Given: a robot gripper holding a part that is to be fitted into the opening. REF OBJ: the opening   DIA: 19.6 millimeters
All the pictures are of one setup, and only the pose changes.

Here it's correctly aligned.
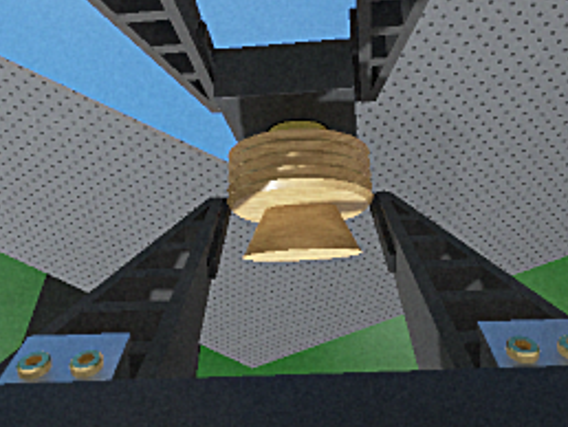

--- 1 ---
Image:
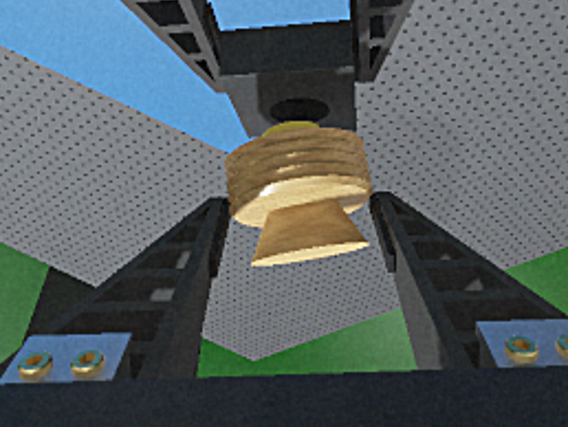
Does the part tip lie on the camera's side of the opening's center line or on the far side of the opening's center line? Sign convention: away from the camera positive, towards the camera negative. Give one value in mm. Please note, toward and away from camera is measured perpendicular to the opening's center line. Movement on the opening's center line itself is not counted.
-3.6
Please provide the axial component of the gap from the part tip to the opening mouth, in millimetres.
9.2 mm

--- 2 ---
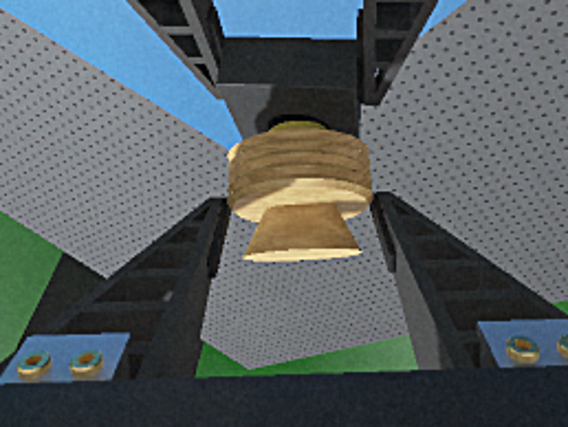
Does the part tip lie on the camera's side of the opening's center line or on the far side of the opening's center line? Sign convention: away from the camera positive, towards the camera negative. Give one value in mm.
0.0
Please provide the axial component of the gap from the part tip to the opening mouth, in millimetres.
1.7 mm

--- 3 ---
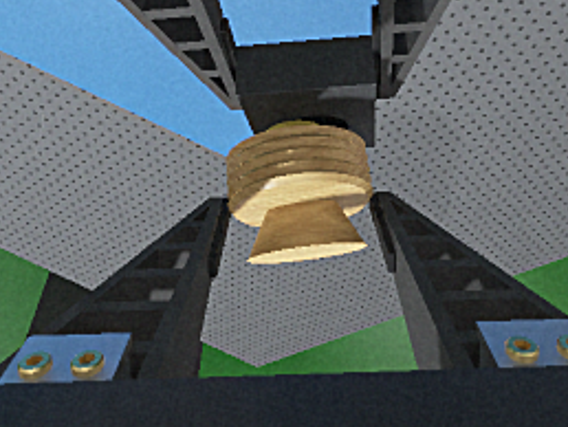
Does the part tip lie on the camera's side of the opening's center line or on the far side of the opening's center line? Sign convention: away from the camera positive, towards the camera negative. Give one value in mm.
0.5
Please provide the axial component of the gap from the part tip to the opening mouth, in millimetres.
1.4 mm

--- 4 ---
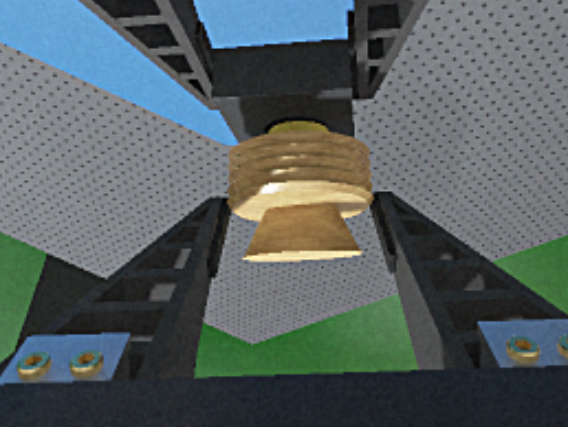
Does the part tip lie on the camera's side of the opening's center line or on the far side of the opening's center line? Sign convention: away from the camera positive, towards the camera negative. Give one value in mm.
-1.7
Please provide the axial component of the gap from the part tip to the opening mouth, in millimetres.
1.8 mm

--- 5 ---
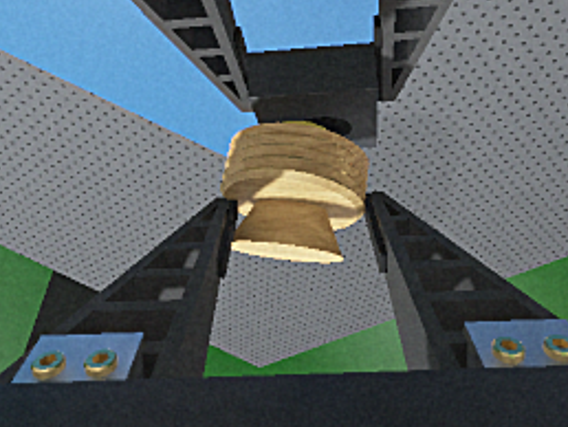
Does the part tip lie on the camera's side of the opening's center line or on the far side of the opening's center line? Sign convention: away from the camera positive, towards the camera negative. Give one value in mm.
-10.6
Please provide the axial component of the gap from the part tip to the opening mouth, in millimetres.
6.4 mm

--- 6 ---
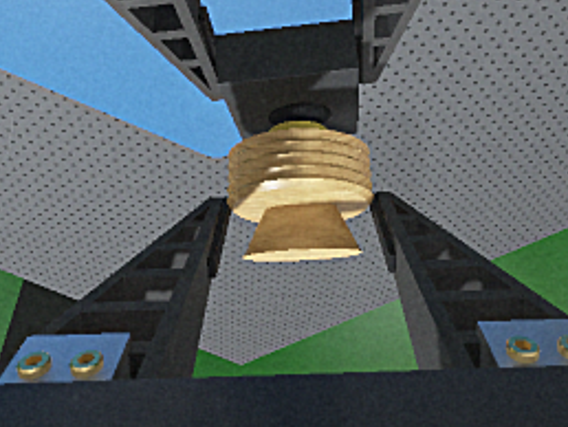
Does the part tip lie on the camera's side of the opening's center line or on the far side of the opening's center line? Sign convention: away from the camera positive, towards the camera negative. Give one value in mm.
3.2
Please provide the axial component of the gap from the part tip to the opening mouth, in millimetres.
4.1 mm

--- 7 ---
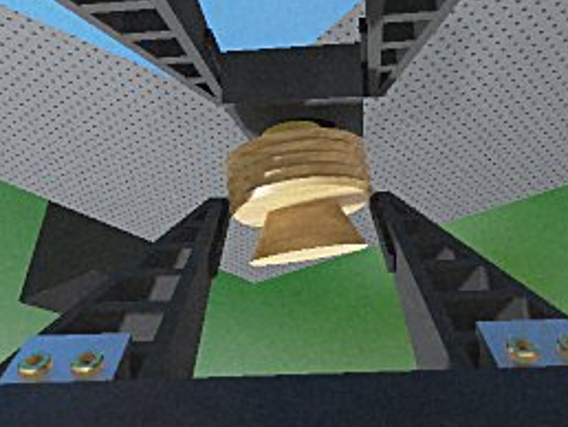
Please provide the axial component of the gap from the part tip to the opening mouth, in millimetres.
2.1 mm
